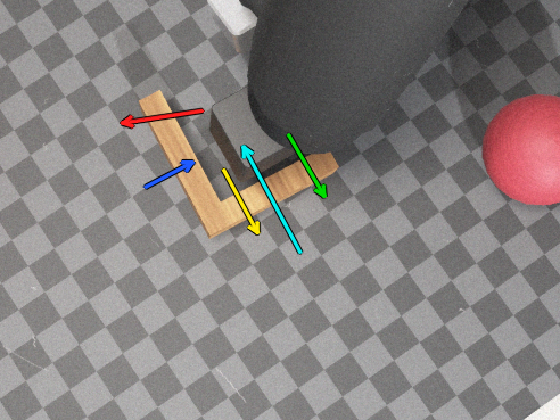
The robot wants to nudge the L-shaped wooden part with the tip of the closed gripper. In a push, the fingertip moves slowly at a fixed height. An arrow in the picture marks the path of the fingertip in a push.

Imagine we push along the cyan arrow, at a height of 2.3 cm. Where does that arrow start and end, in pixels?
From (300, 252) to (243, 147)

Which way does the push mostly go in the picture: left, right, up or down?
up

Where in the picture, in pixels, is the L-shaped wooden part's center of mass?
(225, 175)

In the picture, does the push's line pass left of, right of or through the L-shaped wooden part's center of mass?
Right of it

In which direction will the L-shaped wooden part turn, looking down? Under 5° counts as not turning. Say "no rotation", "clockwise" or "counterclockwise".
counterclockwise
